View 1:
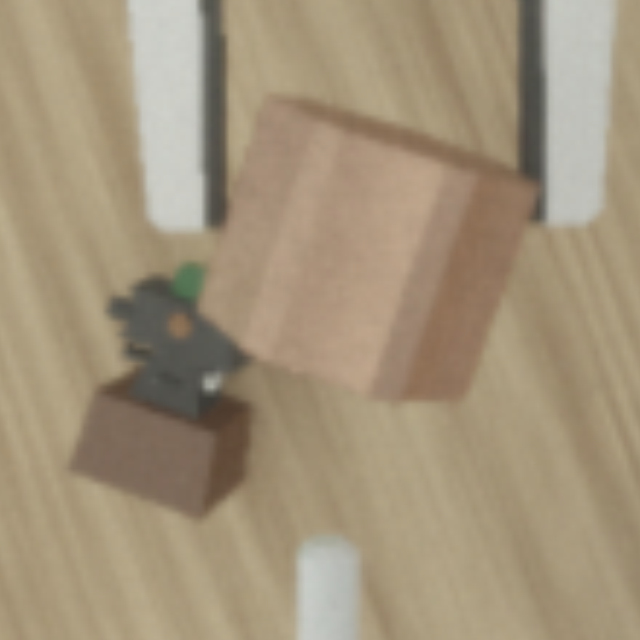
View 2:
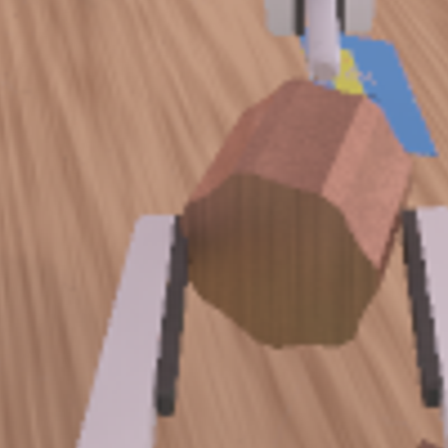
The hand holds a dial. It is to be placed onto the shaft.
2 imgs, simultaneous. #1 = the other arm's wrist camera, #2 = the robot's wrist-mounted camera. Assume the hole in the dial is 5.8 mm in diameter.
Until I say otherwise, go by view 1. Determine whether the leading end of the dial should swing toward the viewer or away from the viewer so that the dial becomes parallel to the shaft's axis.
Toward
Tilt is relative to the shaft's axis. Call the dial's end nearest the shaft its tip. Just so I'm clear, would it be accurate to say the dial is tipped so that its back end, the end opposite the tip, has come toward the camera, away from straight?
Yes
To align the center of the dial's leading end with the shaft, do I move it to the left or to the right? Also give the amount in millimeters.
0.8 mm left
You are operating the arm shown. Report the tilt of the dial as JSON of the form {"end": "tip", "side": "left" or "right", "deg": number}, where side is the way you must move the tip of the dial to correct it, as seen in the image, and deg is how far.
{"end": "tip", "side": "right", "deg": 19}
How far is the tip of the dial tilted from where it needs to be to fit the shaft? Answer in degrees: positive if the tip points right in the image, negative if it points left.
-19°
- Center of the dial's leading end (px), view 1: [333, 347]
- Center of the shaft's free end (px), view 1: [327, 540]
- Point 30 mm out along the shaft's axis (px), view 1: [322, 231]
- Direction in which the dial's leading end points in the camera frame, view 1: [-0.31, 0.94, 0.12]
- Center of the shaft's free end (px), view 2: [324, 72]
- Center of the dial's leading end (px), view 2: [323, 159]
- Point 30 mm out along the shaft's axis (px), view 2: [333, 212]
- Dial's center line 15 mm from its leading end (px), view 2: [291, 229]
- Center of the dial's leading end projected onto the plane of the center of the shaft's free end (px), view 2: [319, 78]
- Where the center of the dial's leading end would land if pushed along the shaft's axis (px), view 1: [335, 536]
